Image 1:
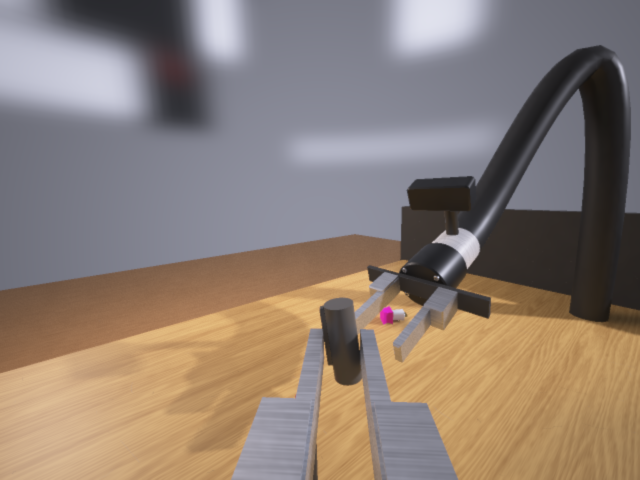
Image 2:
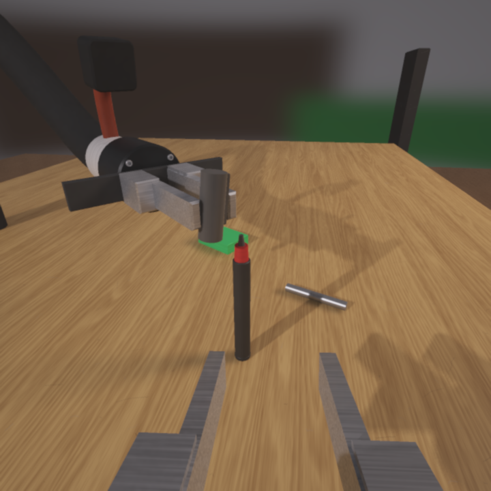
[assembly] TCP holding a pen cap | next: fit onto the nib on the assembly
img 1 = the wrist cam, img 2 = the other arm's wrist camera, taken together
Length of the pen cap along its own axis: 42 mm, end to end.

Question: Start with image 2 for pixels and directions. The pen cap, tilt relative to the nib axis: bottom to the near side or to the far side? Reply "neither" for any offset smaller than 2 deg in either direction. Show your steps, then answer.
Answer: Bottom at [210, 238]
30 mm back along its center line: [213, 191]
If it were straight, that would be at [207, 192]
The difference has a component of 0.9 px to the far side
At about 0.52 px/mm, that's 0.9 / 0.52 = 1.7 mm
Its upper end leans asin(1.7 / 30) = 3° that way, so its bottom points to the near side
Answer: Near side
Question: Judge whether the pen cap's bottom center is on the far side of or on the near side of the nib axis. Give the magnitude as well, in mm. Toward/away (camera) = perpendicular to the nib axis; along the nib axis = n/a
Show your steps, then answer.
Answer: Image 2: bottom at [210, 238], nib at [241, 235]
Image 1: bottom at [348, 375], nib at [303, 383]
Let g be the gap along the axis, d the offset away from image 2's camera, and s the offset to the right in image 2
s ≈ -20.3 mm
In image 2 it looks -1.9 mm out along the axis: 0.91 g + 0.42 d + 0.02 s = -1.9
In image 1 it looks 1.9 mm out along the axis: 0.78 g - 0.45 d + 0.43 s = 1.9
Solving: g = 5.1 mm, d = -14.7 mm
Answer: 14.7 mm to the near side
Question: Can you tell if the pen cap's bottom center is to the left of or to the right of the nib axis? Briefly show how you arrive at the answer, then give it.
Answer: Bottom at [210, 238], nib at [241, 235]
Gap along the axis ≈ 5.3 mm
Pushed straight on, it lands at [210, 245]
Its miss has a component of 30.8 px left
Scale that way ≈ 1.52 px/mm
Offset = 30.8 / 1.52 = 20.3 mm
Answer: Left
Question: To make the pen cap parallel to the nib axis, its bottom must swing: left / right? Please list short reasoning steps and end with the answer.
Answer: Bottom at [210, 238]
30 mm back along its center line: [213, 191]
If it were straight, that would be at [207, 192]
The difference has a component of 5.5 px right
At about 1.71 px/mm, that's 5.5 / 1.71 = 3.2 mm
Its upper end leans asin(3.2 / 30) = 6° that way, so its bottom points left
Answer: Right
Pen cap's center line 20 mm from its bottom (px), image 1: [343, 342]
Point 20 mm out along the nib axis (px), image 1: [301, 350]
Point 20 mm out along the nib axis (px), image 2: [240, 207]
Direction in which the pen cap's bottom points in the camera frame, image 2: [-0.10, 0.91, 0.39]
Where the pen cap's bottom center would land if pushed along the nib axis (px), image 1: [348, 384]
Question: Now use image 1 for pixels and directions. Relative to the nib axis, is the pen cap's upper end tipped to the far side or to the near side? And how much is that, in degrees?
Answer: 1 deg to the far side
